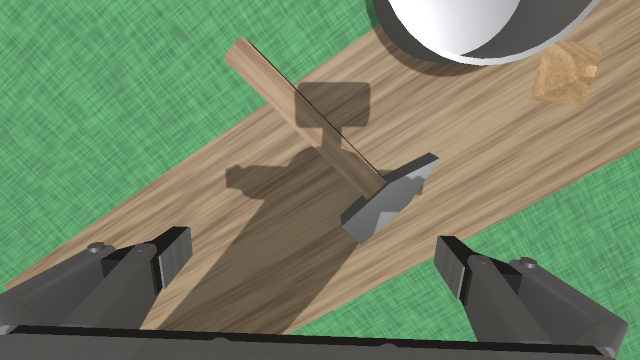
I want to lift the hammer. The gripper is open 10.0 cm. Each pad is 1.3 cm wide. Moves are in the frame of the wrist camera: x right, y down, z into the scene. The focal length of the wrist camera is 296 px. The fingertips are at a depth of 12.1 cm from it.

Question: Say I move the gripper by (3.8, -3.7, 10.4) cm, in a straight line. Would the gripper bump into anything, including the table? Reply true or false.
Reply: false

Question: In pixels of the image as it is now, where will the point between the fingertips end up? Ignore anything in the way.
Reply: (366, 166)

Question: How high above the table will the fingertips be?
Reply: 3.2 cm

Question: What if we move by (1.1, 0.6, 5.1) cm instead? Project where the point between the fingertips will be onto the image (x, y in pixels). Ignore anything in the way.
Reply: (334, 235)

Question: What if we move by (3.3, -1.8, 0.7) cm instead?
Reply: (390, 200)

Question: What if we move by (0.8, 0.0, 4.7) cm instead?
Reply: (329, 227)

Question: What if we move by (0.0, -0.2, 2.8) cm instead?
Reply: (314, 229)
